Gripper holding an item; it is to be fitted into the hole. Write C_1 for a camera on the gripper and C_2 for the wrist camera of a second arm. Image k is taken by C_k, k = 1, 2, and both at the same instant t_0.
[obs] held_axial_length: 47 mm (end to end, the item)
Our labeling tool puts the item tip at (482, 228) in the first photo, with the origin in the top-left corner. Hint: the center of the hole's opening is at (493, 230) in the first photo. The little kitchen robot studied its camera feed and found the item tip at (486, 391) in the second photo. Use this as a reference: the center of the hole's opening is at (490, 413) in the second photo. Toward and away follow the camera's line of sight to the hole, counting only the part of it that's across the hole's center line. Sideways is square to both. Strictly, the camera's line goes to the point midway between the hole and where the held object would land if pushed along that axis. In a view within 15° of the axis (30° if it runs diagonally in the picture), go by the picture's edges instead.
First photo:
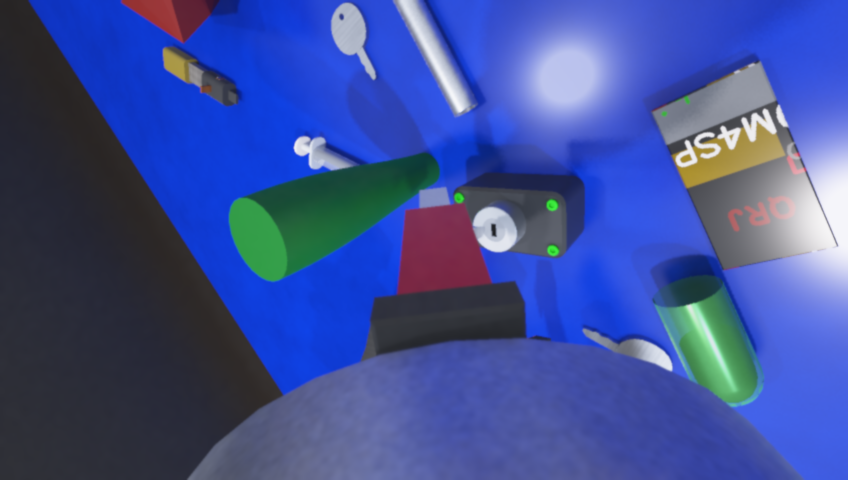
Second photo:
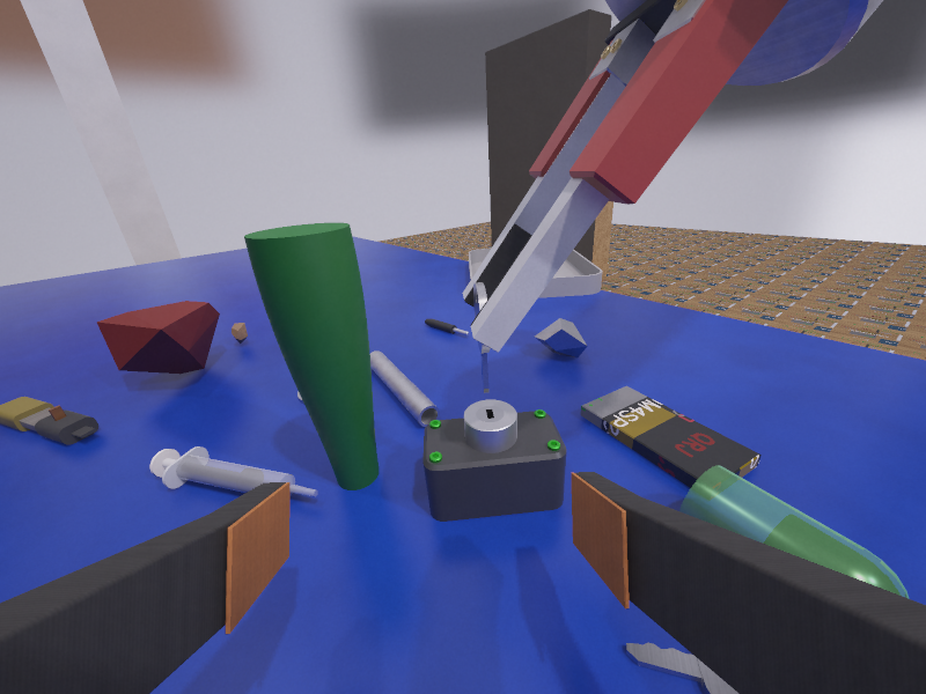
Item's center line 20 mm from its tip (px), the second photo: (483, 348)

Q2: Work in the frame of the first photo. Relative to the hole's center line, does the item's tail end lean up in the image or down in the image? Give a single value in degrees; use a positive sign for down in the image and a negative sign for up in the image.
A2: -4
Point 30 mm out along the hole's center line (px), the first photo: (461, 254)

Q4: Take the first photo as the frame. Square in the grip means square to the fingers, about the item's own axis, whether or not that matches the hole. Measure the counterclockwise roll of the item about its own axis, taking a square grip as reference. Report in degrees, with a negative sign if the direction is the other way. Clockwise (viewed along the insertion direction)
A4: 0
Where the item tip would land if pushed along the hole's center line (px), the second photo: (486, 408)
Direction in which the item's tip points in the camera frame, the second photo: [0.08, 0.93, 0.36]
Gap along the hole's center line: 8.7 mm
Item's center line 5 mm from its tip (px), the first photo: (477, 231)
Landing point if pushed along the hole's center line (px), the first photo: (491, 221)
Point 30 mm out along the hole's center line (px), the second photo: (487, 351)

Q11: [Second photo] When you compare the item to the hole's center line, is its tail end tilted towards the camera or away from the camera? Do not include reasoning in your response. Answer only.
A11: Away

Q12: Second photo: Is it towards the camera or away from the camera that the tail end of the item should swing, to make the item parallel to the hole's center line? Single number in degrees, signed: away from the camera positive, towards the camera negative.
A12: -4
